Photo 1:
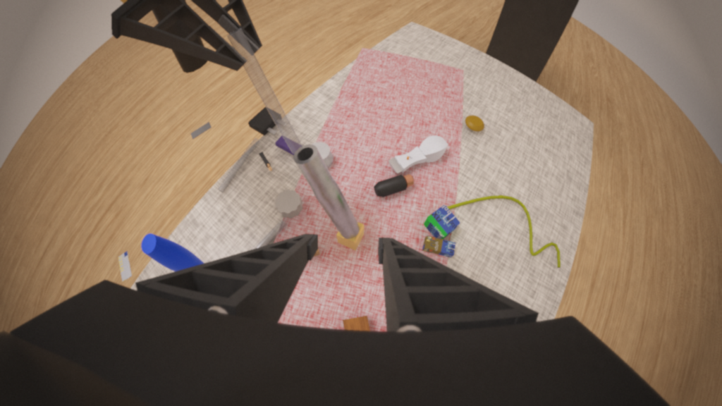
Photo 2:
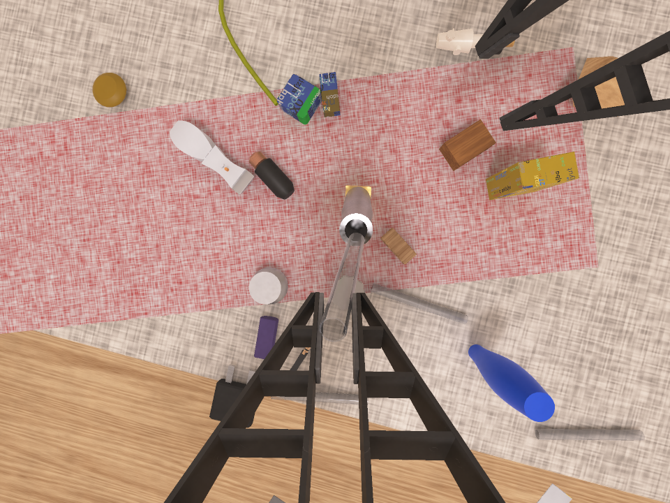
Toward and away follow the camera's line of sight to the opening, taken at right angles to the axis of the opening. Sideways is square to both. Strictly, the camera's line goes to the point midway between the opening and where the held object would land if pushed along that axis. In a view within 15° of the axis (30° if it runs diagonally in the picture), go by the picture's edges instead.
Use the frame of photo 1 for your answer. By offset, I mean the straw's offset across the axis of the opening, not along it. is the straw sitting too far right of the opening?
no
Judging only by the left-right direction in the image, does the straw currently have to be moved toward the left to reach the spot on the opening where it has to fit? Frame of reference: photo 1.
No
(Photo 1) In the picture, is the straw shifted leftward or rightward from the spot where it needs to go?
It's shifted leftward.
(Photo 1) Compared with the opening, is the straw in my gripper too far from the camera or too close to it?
It's too far from the camera.
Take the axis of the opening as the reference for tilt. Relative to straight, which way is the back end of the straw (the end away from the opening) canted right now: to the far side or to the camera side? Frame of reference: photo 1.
Far side
